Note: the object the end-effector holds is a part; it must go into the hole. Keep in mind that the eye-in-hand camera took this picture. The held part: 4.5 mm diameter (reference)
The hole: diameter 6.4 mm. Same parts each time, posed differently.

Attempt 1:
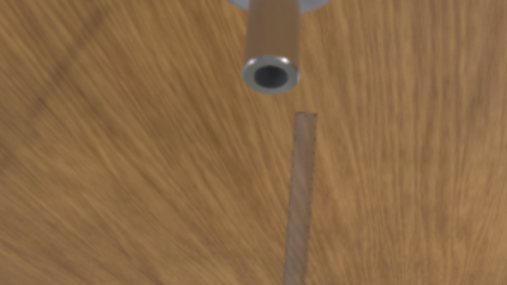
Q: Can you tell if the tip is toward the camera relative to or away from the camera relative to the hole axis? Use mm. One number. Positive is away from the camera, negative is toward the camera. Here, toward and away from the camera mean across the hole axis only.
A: +6.6
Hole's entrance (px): (270, 77)

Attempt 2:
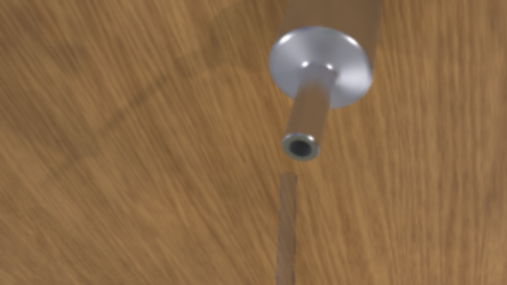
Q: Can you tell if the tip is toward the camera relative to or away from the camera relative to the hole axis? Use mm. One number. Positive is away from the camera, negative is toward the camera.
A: +1.0
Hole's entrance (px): (300, 148)

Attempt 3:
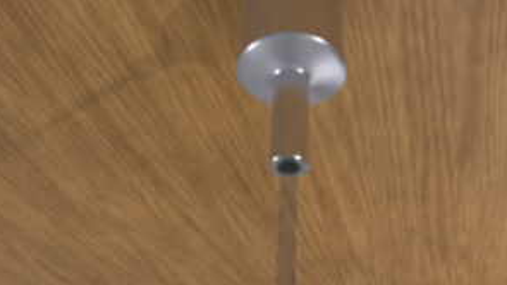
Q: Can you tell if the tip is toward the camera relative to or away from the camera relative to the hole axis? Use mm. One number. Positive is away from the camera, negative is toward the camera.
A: 0.0
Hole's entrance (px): (288, 168)

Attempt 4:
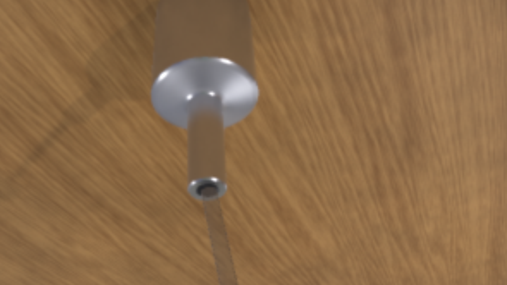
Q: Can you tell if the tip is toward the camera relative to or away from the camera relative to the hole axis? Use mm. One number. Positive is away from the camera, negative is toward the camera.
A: -1.2
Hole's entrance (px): (207, 190)

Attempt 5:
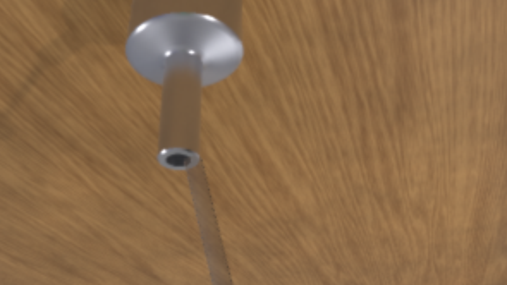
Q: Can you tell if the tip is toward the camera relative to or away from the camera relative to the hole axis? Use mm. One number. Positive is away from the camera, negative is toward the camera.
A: -4.9
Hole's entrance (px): (178, 160)
